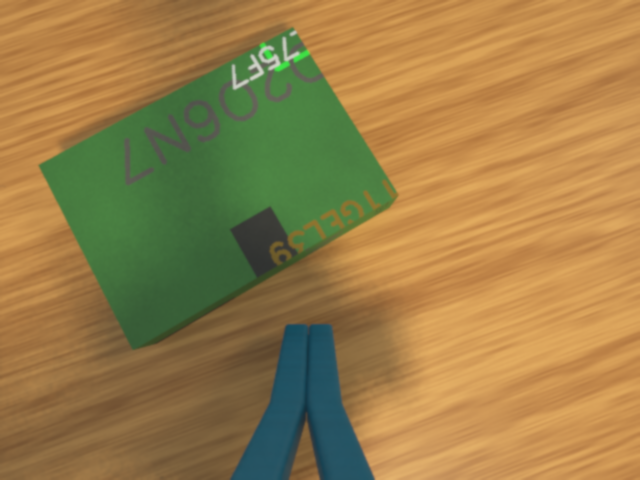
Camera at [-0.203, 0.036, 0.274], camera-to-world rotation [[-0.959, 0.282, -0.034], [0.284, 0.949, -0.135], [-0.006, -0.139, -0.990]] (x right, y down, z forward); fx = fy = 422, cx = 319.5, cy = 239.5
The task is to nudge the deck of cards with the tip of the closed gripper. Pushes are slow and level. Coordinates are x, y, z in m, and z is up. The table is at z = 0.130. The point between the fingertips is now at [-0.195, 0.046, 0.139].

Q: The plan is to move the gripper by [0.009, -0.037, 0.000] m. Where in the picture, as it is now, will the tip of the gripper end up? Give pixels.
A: [251, 233]

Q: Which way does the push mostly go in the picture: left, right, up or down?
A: up

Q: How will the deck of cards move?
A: It slides along with almost no turn.
